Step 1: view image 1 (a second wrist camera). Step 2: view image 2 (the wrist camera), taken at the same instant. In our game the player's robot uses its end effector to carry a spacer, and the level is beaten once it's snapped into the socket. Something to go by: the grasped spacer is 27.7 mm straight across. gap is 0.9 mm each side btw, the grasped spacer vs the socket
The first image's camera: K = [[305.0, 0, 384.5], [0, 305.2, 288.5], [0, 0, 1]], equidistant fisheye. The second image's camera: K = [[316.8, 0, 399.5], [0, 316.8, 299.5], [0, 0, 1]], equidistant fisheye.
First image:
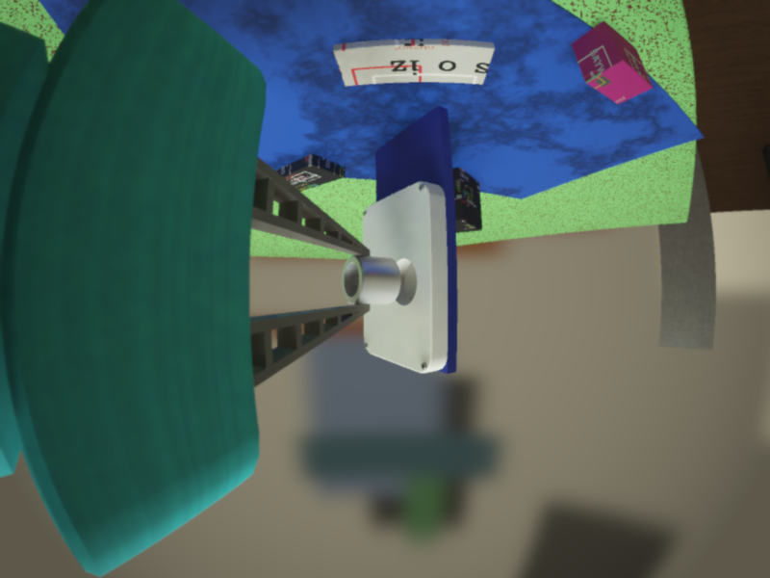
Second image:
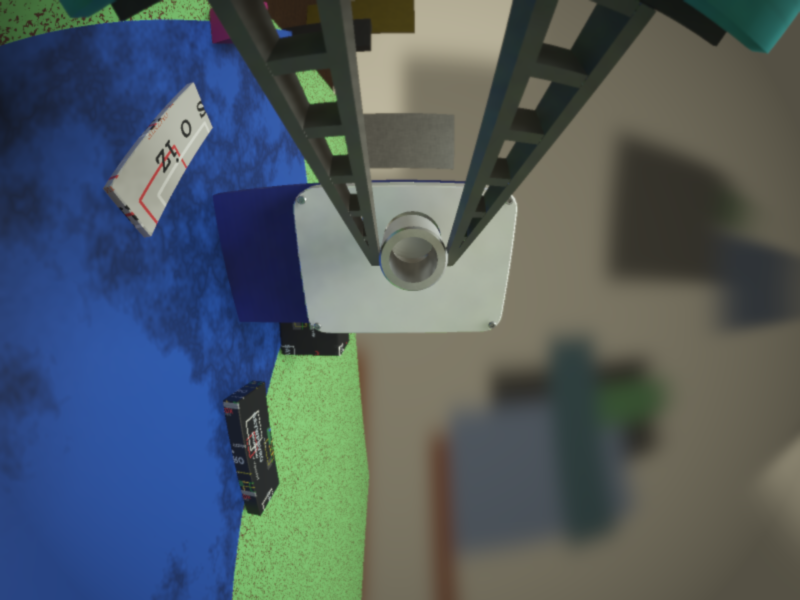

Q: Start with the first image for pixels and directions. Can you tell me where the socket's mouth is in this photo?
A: [403, 282]
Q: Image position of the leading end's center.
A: [387, 280]
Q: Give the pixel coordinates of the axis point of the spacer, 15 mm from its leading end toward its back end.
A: [365, 280]
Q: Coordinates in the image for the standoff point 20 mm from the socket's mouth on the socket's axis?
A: [375, 282]
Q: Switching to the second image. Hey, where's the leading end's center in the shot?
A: [411, 243]
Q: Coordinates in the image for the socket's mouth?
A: [412, 239]
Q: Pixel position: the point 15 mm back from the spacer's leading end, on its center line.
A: [412, 253]
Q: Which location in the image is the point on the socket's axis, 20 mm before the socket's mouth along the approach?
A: [414, 252]
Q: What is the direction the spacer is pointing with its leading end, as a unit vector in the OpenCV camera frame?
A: [0.01, -0.44, 0.90]
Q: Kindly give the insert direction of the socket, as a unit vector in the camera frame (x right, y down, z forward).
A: [-0.01, -0.48, 0.88]
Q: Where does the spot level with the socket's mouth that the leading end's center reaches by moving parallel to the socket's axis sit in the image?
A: [410, 235]
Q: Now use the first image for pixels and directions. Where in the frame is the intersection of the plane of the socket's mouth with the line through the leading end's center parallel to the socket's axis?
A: [404, 280]
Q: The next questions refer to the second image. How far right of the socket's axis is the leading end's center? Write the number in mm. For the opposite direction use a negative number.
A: -0.6
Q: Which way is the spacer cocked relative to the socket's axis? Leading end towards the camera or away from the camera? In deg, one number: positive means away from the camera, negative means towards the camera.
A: 2
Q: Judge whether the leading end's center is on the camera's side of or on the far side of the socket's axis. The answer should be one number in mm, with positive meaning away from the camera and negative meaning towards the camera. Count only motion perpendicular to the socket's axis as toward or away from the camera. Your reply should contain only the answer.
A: -2.0
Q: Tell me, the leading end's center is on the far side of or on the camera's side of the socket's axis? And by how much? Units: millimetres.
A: 2.0 mm to the camera's side
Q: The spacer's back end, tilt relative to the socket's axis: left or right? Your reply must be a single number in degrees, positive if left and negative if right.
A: 1
